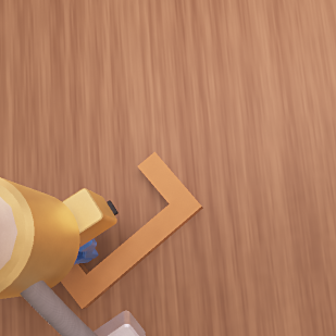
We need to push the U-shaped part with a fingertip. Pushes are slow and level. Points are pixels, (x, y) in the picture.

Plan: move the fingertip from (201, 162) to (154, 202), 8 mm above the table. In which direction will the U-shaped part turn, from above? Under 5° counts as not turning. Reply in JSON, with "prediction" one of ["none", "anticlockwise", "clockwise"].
{"prediction": "none"}
